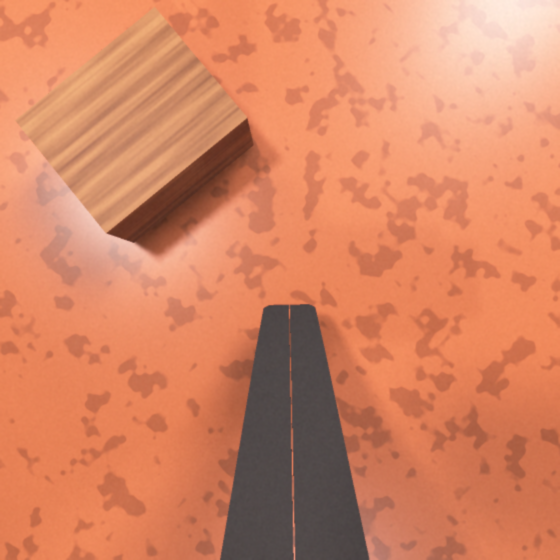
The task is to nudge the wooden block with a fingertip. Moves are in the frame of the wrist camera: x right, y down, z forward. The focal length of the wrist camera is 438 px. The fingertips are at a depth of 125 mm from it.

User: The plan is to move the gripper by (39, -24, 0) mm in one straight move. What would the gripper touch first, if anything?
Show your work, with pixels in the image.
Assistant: Path of the gripper's tip: (289, 309) to (424, 224)
Height above the table: 11 mm to 11 mm
Nothing is in the way.
Answer: Nothing

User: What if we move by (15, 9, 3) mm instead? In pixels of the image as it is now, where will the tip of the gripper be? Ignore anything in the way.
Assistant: (342, 340)
